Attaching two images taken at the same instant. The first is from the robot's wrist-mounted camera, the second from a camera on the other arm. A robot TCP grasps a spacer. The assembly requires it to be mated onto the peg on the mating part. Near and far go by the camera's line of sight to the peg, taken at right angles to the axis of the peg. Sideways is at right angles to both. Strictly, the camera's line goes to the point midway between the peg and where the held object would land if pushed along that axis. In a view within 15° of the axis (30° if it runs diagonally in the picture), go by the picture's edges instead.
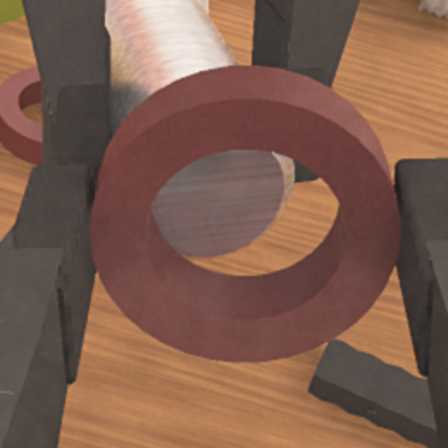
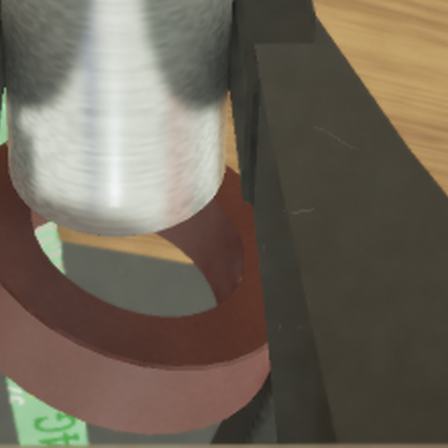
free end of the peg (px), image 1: [215, 197]
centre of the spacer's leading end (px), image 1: [244, 196]
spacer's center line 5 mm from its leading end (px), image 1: [245, 219]
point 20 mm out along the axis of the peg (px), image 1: [261, 297]
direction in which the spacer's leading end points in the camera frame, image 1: [-0.02, -0.40, 0.92]
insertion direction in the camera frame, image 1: [-0.29, -0.43, 0.86]
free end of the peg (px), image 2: [117, 173]
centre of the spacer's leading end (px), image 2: [138, 230]
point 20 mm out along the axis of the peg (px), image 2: [117, 315]
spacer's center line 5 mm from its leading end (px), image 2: [125, 266]
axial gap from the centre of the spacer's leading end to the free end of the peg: 4.9 mm
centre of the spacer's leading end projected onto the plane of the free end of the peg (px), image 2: [139, 193]
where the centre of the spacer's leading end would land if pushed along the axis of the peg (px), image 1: [233, 175]

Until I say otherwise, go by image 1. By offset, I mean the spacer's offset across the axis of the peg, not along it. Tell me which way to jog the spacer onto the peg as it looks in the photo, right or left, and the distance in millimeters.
Left, 3.3 millimeters

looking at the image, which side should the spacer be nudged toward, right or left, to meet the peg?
left

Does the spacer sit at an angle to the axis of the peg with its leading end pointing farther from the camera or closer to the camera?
farther

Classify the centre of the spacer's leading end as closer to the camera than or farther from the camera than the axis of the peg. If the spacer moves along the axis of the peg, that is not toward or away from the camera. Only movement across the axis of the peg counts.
closer

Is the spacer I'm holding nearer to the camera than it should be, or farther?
It's nearer than it should be.

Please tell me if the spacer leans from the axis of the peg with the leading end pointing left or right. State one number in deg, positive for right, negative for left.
+14

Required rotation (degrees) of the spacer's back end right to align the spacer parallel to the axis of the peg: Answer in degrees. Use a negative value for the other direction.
+14

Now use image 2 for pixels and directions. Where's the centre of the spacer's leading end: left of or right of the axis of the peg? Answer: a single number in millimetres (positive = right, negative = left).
+2.3

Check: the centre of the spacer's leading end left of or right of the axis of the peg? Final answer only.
right

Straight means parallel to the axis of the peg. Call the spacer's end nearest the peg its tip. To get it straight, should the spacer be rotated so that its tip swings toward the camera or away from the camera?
Toward the camera

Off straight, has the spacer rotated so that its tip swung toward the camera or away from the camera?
Away from the camera
